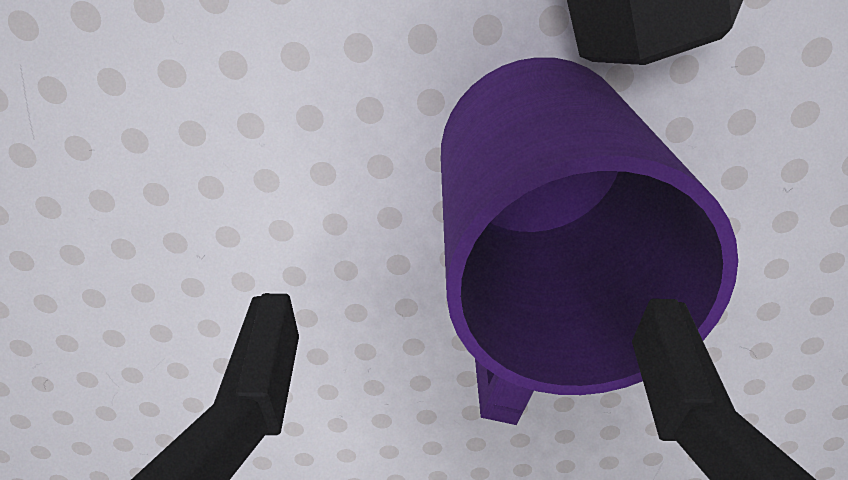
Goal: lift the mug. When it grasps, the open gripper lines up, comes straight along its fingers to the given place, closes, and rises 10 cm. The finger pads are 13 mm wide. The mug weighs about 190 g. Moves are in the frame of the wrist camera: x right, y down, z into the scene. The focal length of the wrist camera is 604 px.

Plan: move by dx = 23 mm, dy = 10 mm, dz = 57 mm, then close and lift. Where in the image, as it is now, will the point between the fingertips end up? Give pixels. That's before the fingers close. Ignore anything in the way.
[525, 326]

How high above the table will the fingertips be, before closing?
58 mm

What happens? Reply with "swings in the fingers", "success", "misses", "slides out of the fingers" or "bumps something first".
success
